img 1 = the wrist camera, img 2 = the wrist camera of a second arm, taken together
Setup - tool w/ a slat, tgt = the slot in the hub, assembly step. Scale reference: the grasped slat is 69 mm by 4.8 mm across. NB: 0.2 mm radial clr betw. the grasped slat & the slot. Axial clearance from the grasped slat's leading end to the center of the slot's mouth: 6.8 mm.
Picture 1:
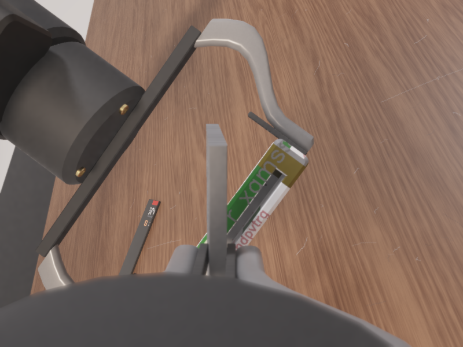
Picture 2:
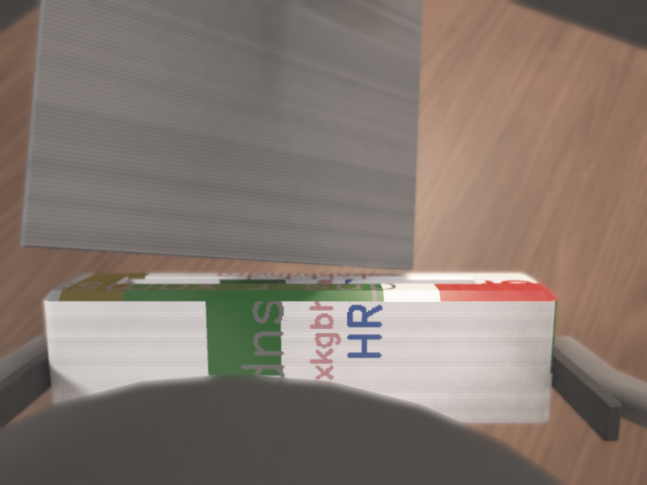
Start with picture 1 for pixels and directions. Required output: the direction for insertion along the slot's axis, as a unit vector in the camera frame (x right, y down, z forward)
[0.07, -0.05, 1.00]

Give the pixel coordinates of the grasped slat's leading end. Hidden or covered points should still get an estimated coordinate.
(212, 206)

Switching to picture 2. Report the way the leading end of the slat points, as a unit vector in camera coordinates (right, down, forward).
[-0.05, 1.00, -0.07]

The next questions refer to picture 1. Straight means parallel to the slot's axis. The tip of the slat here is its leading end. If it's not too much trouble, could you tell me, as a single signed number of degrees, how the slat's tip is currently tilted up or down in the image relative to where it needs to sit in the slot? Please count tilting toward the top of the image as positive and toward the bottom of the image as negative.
+10°

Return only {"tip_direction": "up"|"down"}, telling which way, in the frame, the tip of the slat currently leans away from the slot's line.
{"tip_direction": "up"}

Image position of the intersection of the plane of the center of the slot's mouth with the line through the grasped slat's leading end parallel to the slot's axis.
(214, 204)

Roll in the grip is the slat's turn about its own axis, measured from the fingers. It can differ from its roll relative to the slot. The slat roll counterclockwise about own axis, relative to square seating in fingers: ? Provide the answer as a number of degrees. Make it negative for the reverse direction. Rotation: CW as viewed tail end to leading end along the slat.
0

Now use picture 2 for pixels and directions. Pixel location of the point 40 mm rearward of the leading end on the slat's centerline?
(269, 30)

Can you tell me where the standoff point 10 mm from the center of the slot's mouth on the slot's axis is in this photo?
(299, 229)

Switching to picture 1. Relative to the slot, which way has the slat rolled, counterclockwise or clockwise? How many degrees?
Counterclockwise, 36°

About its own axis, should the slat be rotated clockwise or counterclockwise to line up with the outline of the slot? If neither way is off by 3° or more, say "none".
Clockwise

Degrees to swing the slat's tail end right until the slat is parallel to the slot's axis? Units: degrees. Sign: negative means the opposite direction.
-9

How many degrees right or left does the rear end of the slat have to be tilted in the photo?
9° left.

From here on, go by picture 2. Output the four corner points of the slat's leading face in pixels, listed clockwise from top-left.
(19, 247), (24, 246), (413, 270), (396, 269)

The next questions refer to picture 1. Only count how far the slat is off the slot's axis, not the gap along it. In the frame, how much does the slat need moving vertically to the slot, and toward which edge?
13.9 mm, toward the bottom edge

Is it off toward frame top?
Yes

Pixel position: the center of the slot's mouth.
(233, 236)

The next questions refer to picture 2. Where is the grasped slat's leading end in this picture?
(256, 260)

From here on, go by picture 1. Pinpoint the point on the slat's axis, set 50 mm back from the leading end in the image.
(217, 260)

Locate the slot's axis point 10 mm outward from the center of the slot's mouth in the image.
(231, 242)

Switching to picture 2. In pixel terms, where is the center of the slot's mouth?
(299, 279)

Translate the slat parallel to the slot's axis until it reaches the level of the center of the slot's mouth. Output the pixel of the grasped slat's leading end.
(257, 299)

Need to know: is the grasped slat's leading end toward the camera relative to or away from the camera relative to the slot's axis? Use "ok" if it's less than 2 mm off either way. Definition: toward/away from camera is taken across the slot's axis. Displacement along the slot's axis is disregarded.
Toward

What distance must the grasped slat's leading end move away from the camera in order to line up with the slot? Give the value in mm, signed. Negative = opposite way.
14.1
